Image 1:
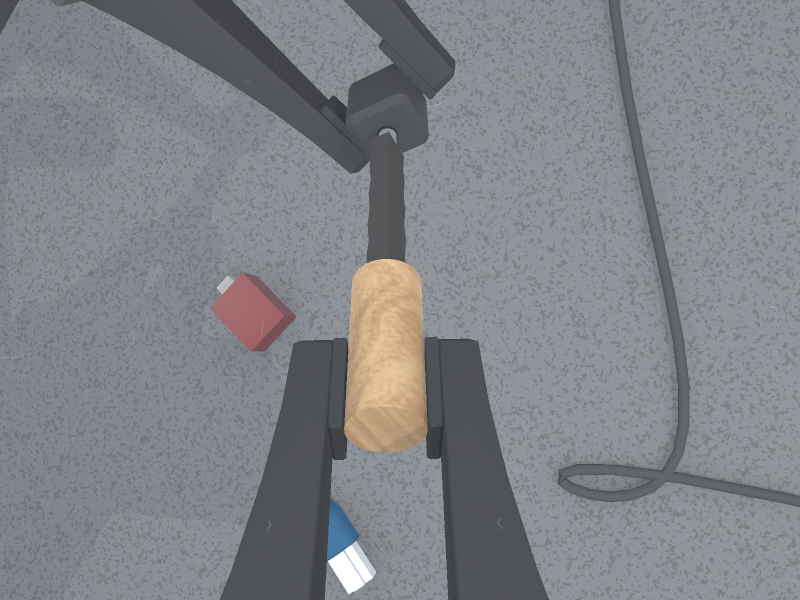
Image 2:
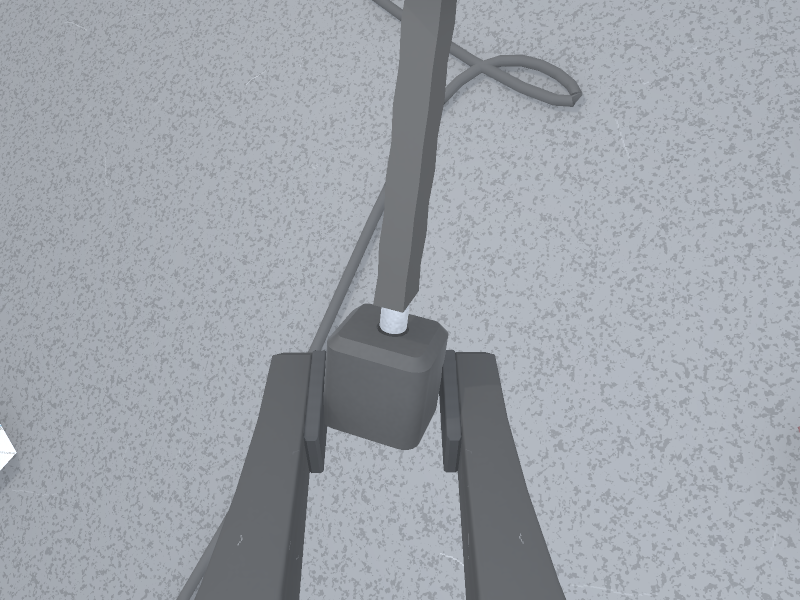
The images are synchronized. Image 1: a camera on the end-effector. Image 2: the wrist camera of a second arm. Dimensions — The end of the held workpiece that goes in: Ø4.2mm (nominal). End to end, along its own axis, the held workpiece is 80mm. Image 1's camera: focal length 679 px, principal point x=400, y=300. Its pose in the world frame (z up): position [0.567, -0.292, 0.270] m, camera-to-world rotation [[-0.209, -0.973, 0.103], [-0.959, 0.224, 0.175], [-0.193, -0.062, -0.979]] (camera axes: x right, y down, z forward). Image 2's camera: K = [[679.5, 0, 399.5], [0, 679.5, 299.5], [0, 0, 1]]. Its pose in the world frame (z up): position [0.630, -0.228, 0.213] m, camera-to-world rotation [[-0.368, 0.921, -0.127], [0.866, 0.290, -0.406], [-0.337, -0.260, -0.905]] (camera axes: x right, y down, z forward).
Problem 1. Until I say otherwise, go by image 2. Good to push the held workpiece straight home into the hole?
Yes. It's lined up and straight, so slide it straight in.
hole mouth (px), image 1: x=387, y=135
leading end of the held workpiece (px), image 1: x=387, y=135
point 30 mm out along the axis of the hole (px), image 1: x=387, y=218
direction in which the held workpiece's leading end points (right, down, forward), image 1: [-0.01, -0.73, 0.69]
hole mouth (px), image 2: x=392, y=328
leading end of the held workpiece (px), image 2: x=393, y=327
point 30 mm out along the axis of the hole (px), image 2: x=415, y=134
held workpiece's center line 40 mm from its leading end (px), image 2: x=425, y=54
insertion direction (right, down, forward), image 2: [-0.11, 0.87, 0.48]
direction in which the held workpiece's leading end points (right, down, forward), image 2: [-0.11, 0.87, 0.48]
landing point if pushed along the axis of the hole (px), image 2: x=392, y=327
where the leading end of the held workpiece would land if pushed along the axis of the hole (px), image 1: x=387, y=135
